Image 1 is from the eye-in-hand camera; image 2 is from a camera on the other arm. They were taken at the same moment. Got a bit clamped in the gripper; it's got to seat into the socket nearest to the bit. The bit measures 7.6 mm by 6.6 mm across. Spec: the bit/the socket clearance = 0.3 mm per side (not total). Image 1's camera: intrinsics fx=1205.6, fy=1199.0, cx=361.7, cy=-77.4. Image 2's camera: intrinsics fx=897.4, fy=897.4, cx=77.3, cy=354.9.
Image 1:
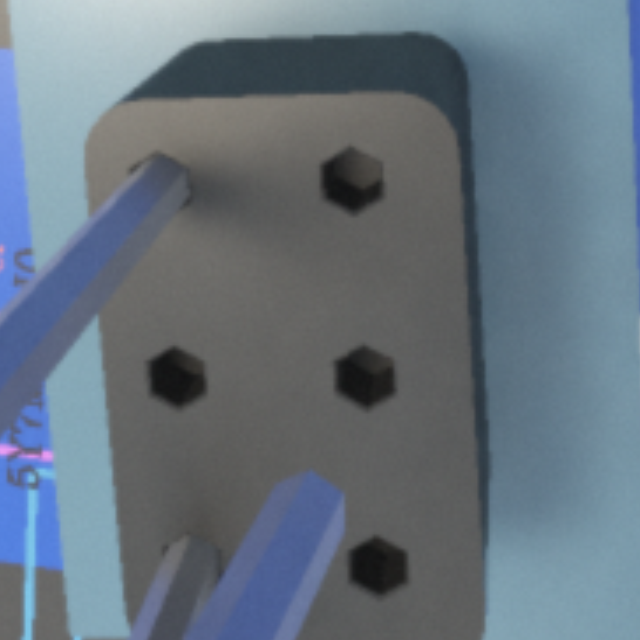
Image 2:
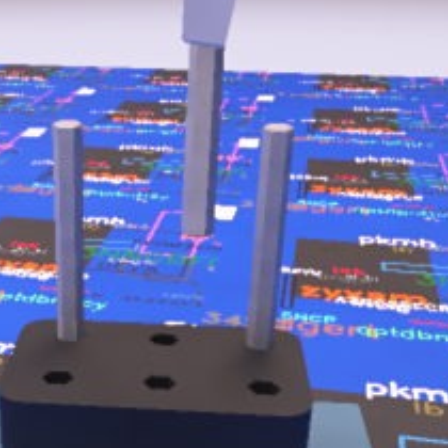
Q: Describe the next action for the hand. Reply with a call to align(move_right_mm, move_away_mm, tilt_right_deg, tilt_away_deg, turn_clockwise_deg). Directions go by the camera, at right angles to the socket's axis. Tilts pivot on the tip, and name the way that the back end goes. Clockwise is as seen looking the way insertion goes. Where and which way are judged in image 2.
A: align(-7.4, 0.1, 0, -8, -3)
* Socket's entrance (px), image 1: (365, 378)
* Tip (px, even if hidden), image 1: (311, 504)
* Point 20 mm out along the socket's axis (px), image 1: (344, 465)
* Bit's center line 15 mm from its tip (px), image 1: (257, 609)
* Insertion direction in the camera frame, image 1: [0.12, -0.11, 0.99]
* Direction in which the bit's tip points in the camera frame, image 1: [0.26, -0.12, 0.96]
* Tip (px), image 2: (197, 234)
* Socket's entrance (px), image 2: (160, 381)
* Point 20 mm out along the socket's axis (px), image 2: (162, 309)
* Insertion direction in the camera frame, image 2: [0.01, 0.89, 0.46]
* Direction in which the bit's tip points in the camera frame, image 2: [-0.01, 0.94, 0.33]
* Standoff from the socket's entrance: 39 mm
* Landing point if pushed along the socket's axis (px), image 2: (189, 383)
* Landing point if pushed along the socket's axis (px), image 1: (361, 322)
